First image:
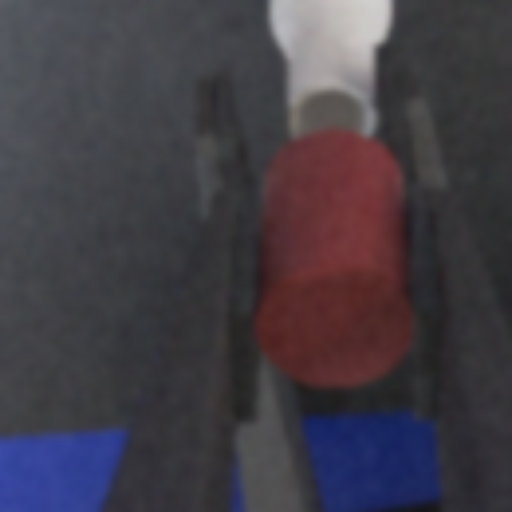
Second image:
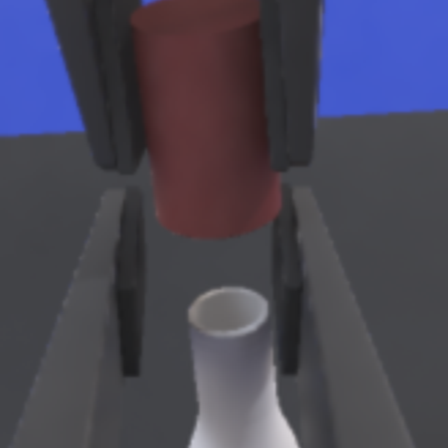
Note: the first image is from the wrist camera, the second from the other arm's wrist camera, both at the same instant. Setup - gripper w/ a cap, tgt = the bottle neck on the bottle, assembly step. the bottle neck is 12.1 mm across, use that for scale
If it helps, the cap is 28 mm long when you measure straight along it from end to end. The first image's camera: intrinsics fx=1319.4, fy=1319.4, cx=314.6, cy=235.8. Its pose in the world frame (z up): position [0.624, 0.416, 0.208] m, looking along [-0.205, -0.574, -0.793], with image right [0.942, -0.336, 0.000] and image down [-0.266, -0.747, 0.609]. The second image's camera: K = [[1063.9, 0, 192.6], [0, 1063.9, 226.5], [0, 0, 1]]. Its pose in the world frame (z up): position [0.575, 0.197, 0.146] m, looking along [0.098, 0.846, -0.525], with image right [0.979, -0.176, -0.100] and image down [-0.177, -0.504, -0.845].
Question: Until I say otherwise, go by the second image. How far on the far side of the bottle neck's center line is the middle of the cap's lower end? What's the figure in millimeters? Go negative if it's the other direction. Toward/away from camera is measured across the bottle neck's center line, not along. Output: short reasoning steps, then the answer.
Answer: The second image: leading end at (218, 208), bottle neck at (228, 310)
The first image: leading end at (333, 186), bottle neck at (332, 119)
Let g be the gap along the axis, d the offset away from the second image's camera, and s the offset to the right in the second image
s ≈ 0.1 mm
In the second image it looks 14.2 mm out along the axis: 0.81 g + 0.59 d = 14.2
In the first image it looks 8.5 mm out along the axis: 0.54 g - 0.83 d - 0.15 s = 8.5
Solving: g = 17.0 mm, d = 0.8 mm
Answer: 0.8
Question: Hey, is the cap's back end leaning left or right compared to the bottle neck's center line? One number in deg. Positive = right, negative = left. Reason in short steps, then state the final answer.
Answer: Leading end at (218, 208)
20 mm back along its center line: (205, 74)
If it were straight, that would be at (205, 76)
The difference has a component of 0.4 px right
At about 7.71 px/mm, that's 0.4 / 7.71 = 0.1 mm
Its back end leans asin(0.1 / 20) = 0° that way
Answer: 0
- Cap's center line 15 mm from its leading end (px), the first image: (334, 255)
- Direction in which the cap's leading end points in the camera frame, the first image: [0.01, -0.58, 0.82]
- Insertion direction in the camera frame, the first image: [0.00, -0.61, 0.79]
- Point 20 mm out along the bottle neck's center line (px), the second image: (216, 193)
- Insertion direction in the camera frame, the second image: [0.10, 0.85, 0.52]
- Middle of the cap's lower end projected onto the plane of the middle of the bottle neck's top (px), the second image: (228, 307)
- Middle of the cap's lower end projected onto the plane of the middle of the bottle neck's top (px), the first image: (332, 114)
